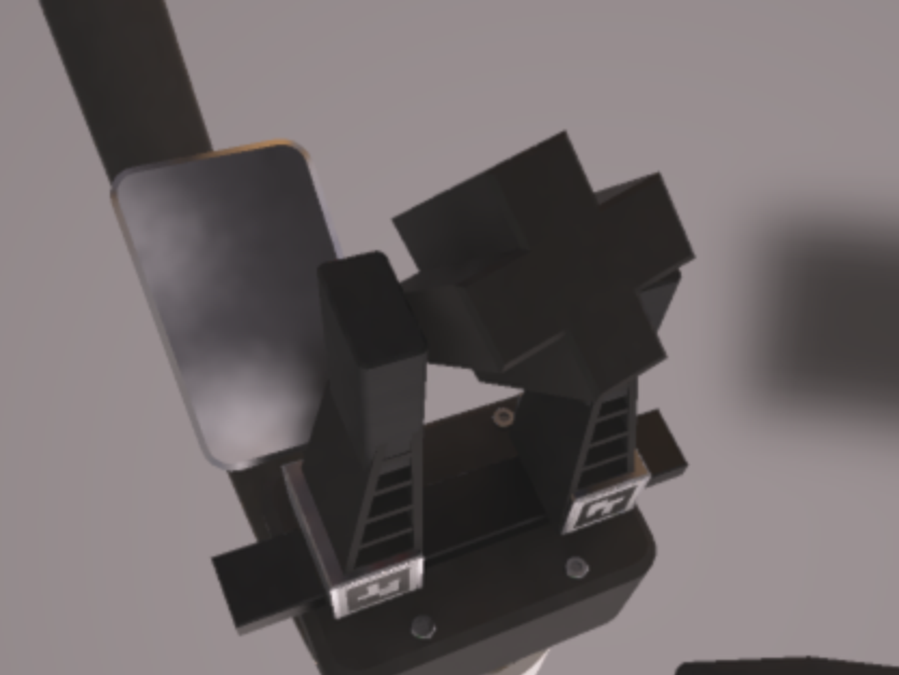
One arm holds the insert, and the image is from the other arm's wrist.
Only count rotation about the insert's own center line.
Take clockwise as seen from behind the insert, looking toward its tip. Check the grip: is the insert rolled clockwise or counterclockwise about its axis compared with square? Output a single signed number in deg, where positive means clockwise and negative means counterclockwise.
13
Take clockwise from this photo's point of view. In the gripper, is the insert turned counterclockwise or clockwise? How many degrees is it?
13 deg counterclockwise
